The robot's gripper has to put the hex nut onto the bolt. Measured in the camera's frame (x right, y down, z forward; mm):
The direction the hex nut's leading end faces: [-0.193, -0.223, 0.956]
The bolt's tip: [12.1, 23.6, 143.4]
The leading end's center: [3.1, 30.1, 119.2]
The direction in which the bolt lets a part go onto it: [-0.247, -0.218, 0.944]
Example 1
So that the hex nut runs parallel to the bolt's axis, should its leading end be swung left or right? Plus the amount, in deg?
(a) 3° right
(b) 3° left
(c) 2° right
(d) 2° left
b
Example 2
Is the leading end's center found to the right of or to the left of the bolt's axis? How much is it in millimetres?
14.9 mm left
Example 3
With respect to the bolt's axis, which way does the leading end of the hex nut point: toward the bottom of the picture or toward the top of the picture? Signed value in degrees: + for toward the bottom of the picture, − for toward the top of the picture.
0
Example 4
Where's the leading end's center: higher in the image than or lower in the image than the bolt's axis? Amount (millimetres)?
0.9 mm lower
